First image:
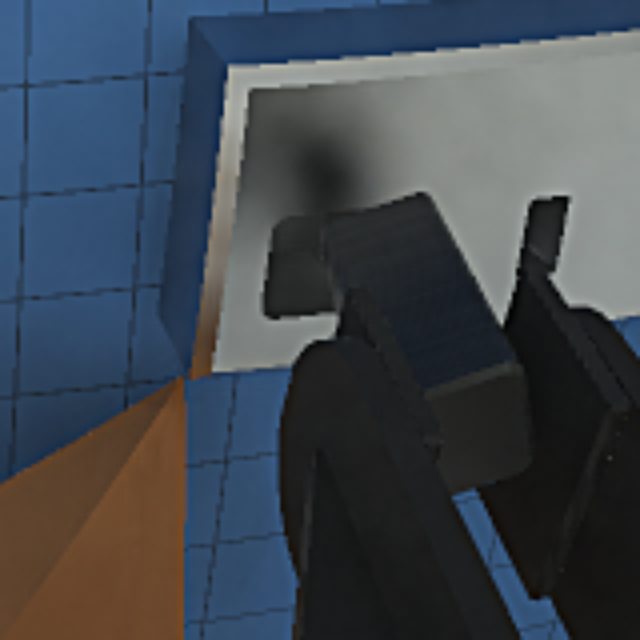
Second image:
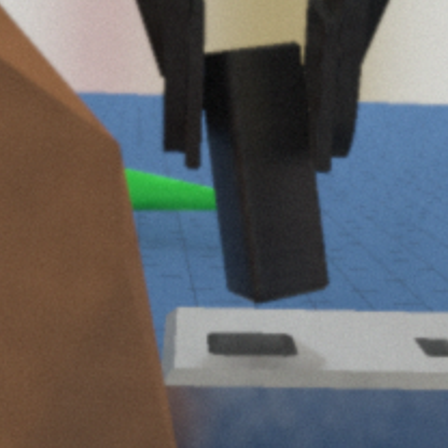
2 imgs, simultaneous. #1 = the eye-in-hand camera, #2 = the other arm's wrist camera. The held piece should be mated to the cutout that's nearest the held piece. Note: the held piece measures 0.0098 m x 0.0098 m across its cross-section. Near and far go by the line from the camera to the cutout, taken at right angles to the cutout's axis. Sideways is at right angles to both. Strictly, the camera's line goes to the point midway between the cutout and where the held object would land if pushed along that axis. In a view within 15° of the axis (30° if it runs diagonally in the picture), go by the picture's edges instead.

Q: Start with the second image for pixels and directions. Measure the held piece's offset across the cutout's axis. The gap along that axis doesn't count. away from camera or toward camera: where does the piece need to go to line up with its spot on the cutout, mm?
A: toward camera, 4 mm
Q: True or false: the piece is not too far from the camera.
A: False
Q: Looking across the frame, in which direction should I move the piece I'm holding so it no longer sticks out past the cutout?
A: To the left.
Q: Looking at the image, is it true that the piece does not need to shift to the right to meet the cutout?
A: Yes
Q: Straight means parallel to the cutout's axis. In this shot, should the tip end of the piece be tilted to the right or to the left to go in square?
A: It should be tilted to the left.
